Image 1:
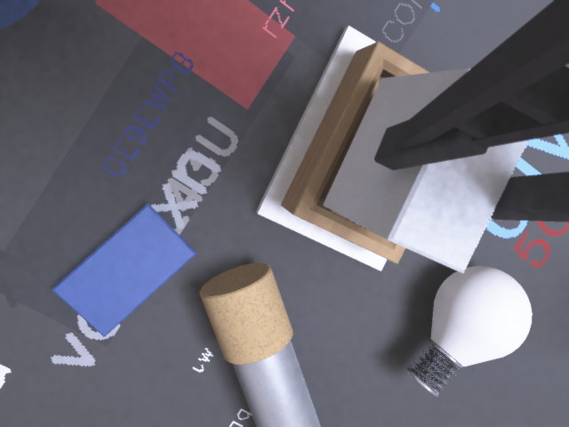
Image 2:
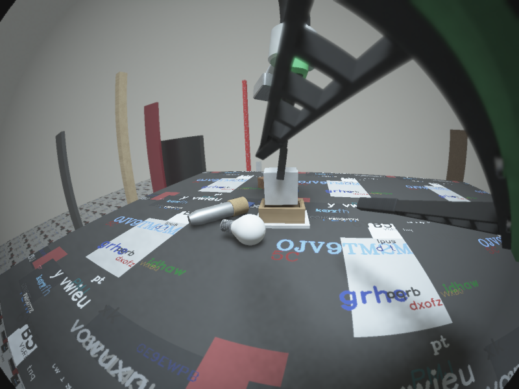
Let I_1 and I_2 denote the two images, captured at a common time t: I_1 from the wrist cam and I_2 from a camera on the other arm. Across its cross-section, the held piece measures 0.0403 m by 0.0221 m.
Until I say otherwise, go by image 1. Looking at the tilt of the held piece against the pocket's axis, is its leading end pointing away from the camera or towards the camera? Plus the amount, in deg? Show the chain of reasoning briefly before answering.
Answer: Leading end at (381, 157)
30 mm back along its center line: (436, 169)
If it were straight, that would be at (429, 164)
The difference has a component of 8.6 px away from the camera
At about 3.76 px/mm, that's 8.6 / 3.76 = 2.3 mm
Its rear end leans asin(2.3 / 30) = 4° that way, so its leading end points towards the camera
Final answer: towards, 4°
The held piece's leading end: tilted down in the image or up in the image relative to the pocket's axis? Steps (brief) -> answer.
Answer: Leading end at (381, 157)
30 mm back along its center line: (436, 169)
If it were straight, that would be at (429, 164)
The difference has a component of 3.4 px down in the image
At about 4.15 px/mm, that's 3.4 / 4.15 = 0.8 mm
Its rear end leans asin(0.8 / 30) = 2° that way, so its leading end points up in the image
Final answer: up
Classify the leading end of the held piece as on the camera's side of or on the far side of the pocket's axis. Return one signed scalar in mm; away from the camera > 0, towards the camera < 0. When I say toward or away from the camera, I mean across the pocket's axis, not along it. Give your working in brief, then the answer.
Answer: Image 1: leading end at (381, 157), pocket at (388, 157)
Image 2: leading end at (281, 201), pocket at (282, 203)
Let g be the gap along the axis, d the offset away from image 1's camera, and s the offset downward in image 1
s ≈ 0.4 mm
In image 1 it looks -2.2 mm out along the axis: 0.4 g + 0.92 d = -2.2
In image 2 it looks 1.9 mm out along the axis: 0.94 g - 0.33 d - 0.1 s = 1.9
Solving: g = 1.1 mm, d = -2.9 mm
Final answer: -2.9
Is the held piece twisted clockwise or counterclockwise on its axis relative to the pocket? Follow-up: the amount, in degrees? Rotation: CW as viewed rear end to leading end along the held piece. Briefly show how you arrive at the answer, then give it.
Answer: Across its leading end, its midline runs from (353, 216) to (409, 97)
Matched to the pocket, that would run from (352, 215) to (410, 98)
So it's rolled about 2° counterclockwise
Final answer: counterclockwise, 2°
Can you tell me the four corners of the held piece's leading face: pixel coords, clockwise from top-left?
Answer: (381, 82), (435, 113), (381, 228), (325, 203)
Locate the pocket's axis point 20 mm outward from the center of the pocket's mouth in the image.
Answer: (419, 161)
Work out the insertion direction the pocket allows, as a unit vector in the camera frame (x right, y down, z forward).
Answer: [-0.20, -0.16, 0.97]
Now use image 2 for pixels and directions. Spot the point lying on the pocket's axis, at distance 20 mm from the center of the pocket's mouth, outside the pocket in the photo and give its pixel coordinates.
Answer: (282, 188)
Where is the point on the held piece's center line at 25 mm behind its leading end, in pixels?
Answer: (281, 183)
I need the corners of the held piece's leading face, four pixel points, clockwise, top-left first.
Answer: (266, 198), (295, 198), (296, 204), (265, 205)
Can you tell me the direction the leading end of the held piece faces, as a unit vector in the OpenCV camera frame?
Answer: [0.06, 0.93, 0.37]
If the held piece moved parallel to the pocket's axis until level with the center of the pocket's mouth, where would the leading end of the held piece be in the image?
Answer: (281, 202)
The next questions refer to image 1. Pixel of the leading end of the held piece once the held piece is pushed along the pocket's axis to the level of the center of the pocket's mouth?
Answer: (379, 157)
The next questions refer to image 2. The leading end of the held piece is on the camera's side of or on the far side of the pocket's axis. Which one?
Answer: far side
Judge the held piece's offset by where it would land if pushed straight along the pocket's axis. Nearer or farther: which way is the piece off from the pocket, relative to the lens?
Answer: Farther
